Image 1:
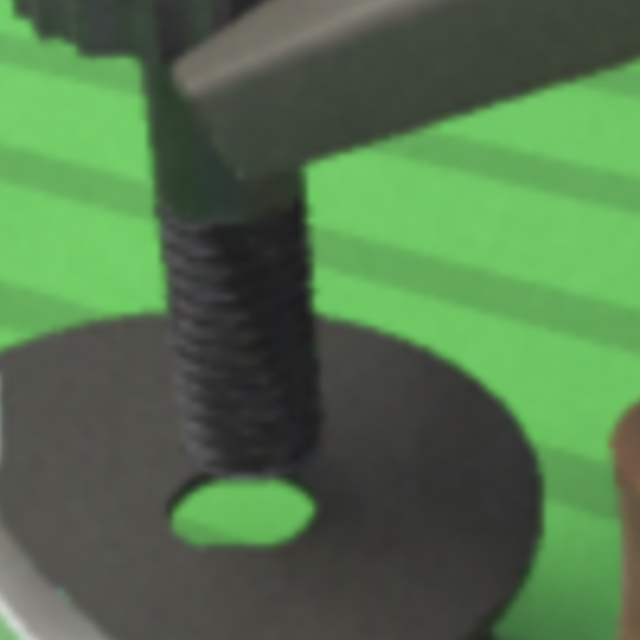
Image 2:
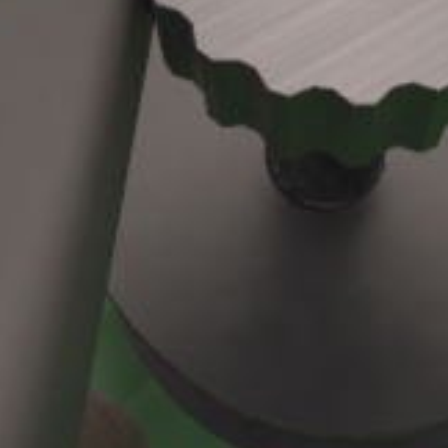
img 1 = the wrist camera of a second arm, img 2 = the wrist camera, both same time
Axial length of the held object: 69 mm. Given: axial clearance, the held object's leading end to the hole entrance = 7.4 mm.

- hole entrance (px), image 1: (240, 505)
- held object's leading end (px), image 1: (253, 444)
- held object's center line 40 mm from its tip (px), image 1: (223, 112)
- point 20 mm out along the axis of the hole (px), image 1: (225, 351)
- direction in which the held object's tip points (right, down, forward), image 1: [0.08, 0.85, 0.52]
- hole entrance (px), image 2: (323, 150)
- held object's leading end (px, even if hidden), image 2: (327, 149)
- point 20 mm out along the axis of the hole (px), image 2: (326, 98)
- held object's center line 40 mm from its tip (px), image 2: (338, 24)
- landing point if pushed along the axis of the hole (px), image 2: (326, 166)
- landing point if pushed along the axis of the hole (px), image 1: (258, 499)
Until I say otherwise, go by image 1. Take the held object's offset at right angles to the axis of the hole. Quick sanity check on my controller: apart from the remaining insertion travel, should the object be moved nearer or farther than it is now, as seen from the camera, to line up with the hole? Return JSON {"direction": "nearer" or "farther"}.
{"direction": "nearer"}
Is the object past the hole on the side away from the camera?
Yes
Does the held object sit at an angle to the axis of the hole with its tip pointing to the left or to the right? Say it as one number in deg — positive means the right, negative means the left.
0.0
